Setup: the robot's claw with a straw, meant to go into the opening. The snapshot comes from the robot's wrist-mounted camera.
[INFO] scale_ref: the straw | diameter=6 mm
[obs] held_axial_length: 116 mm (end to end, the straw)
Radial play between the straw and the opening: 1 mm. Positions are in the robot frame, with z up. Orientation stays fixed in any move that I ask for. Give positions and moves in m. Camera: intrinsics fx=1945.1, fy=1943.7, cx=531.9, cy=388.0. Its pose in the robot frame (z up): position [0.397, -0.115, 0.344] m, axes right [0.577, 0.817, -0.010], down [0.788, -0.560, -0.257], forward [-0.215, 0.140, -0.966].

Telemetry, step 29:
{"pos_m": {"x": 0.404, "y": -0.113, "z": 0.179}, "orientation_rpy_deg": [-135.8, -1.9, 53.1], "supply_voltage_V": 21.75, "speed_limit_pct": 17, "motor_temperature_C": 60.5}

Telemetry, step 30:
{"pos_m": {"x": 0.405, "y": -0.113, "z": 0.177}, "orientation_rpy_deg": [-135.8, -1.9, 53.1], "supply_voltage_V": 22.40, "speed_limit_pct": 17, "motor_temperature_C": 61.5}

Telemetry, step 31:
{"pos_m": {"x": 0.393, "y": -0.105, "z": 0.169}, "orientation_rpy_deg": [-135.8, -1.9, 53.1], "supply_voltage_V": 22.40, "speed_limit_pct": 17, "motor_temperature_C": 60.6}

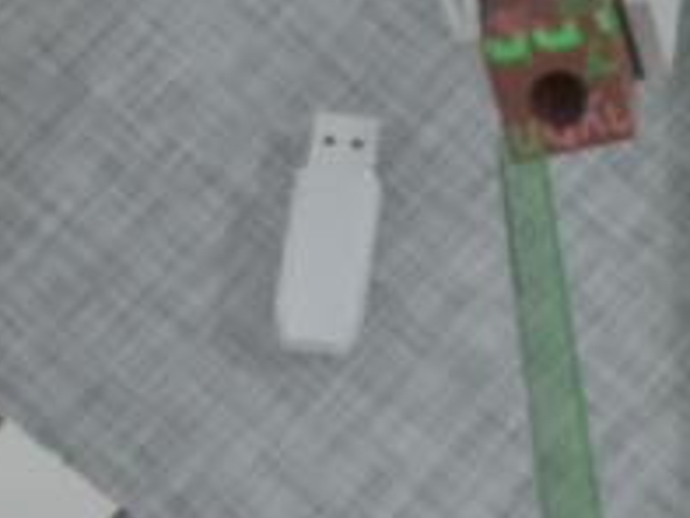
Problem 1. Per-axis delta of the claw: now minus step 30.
{"x": -0.012, "y": 0.008, "z": -0.008}
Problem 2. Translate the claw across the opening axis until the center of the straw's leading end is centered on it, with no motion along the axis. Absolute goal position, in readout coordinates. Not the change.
{"x": 0.395, "y": -0.101, "z": 0.170}
